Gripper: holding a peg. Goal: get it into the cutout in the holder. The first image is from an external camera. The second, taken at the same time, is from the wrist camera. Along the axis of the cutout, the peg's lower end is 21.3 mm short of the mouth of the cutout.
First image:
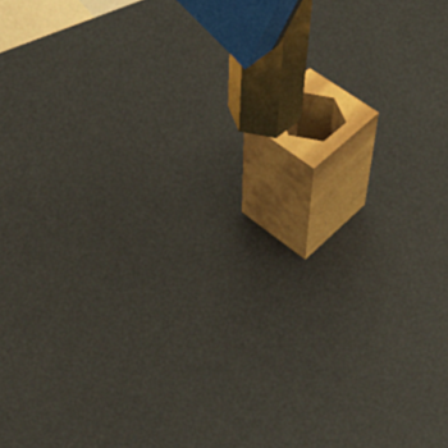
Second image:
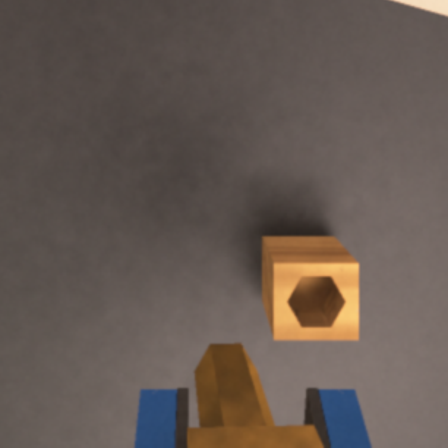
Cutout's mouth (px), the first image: (311, 116)
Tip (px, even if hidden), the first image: (264, 114)
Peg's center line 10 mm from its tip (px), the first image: (267, 67)
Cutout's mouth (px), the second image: (316, 301)
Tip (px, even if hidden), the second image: (225, 369)
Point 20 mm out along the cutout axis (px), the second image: (334, 334)
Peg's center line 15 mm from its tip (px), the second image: (232, 404)
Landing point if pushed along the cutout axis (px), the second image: (221, 330)
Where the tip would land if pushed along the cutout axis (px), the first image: (260, 198)

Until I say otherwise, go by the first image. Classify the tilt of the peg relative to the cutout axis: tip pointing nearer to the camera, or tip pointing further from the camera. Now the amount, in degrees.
Nearer, 3 degrees

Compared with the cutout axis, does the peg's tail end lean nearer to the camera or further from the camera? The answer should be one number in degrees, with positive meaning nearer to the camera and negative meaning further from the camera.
-3

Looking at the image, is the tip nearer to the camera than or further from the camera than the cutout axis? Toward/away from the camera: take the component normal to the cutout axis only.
Nearer

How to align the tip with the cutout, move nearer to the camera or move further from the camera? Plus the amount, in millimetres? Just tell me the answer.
Further, 20.1 mm

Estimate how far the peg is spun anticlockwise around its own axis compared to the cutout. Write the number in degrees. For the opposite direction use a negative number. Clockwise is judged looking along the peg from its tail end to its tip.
0
